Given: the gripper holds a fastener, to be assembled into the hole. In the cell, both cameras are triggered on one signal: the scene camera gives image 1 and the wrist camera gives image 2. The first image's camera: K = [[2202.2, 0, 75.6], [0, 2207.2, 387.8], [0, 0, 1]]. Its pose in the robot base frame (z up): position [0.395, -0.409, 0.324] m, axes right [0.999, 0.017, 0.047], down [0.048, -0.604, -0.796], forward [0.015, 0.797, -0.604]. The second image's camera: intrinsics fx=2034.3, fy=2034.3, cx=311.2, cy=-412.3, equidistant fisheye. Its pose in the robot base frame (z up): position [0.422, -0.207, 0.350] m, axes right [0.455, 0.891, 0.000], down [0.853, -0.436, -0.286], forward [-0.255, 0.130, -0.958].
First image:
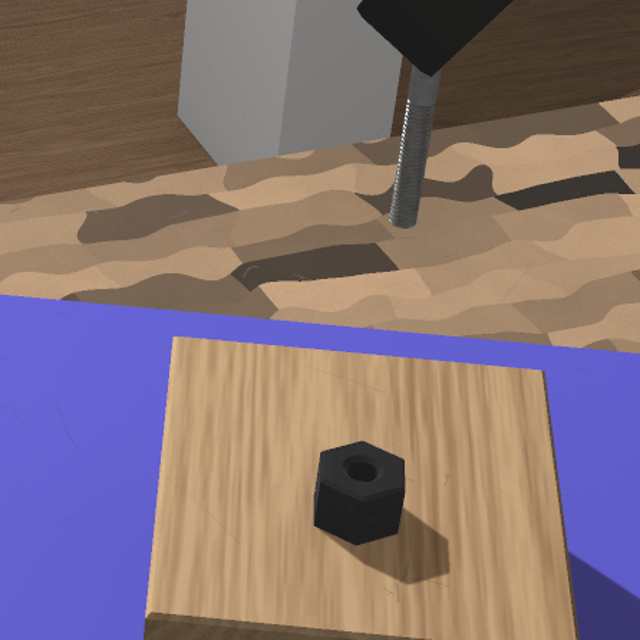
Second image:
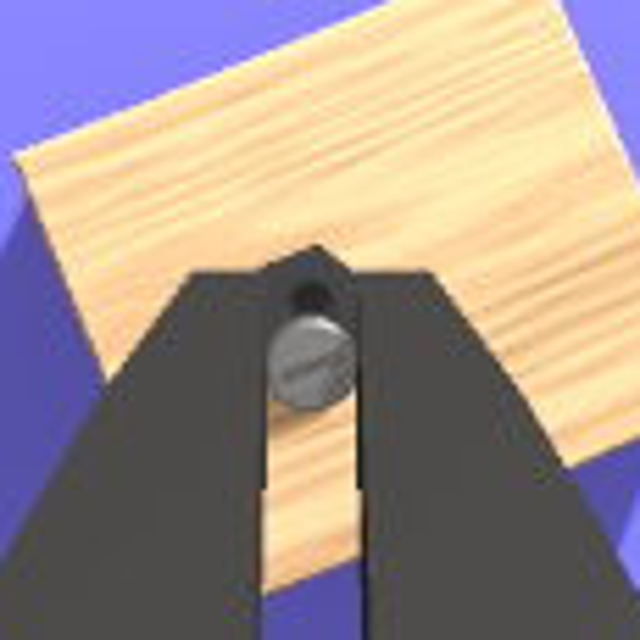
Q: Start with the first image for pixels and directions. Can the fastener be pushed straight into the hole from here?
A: Yes. It's lined up and straight, so slide it straight in.
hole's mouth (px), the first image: (363, 468)
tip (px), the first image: (402, 221)
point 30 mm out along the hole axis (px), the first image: (398, 249)
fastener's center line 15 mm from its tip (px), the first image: (422, 96)
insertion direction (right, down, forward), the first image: [-0.05, 0.80, 0.60]
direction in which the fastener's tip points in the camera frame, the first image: [-0.04, 0.80, 0.60]
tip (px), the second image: (312, 333)
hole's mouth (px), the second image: (309, 307)
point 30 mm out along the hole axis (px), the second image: (309, 331)
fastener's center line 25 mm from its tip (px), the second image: (311, 363)
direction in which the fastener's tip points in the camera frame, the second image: [0.00, 0.29, 0.96]
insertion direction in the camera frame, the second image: [0.00, 0.29, 0.96]
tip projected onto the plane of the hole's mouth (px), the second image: (312, 305)
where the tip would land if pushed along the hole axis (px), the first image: (362, 466)
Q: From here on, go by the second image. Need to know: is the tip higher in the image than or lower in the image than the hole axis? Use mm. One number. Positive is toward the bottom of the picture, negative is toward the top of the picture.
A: -0.1
